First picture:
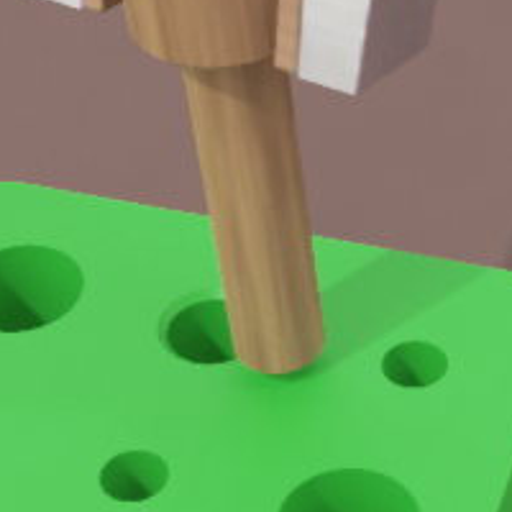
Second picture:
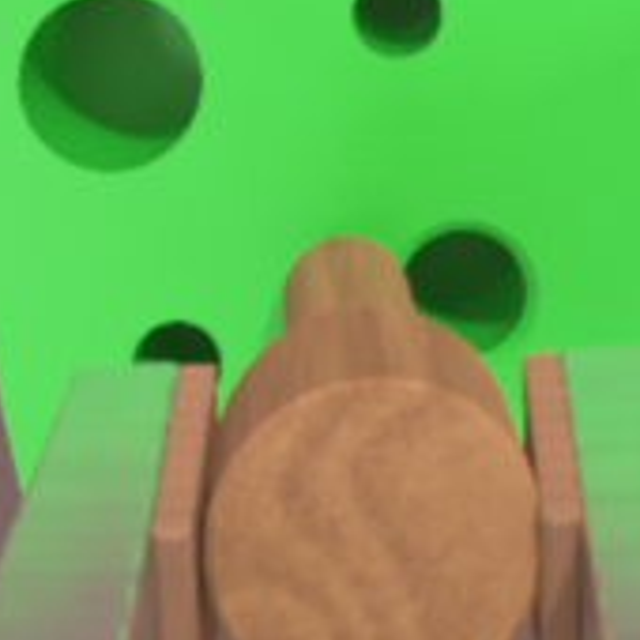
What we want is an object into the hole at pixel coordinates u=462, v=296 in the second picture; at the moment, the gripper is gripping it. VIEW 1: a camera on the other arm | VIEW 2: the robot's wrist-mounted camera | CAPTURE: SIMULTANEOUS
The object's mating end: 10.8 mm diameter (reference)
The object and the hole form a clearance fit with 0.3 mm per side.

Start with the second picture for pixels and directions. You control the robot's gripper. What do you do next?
Swing the object's rear end 3° left, pivoting on its leading end. Shift the object 10.2 mm right and 0.6 mm down in the image. Then push it straight in.
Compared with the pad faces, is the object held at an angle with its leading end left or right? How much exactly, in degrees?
Left, 3°
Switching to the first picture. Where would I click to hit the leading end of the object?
(279, 341)
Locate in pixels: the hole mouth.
(212, 325)
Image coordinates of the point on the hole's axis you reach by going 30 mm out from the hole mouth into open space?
(184, 123)
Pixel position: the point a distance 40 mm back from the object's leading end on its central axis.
(233, 51)
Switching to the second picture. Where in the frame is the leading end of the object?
(345, 297)
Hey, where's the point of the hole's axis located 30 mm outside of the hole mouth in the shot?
(474, 392)
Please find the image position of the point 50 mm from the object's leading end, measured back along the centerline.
(368, 481)
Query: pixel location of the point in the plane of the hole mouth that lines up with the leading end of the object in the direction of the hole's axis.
(345, 291)
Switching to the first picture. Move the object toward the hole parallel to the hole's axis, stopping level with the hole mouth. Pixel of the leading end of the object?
(281, 356)
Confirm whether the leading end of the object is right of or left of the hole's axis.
Right
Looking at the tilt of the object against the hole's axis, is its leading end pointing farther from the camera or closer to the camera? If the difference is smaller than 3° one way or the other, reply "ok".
ok
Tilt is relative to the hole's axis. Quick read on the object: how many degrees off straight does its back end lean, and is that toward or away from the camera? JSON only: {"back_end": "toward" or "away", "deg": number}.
{"back_end": "away", "deg": 2}
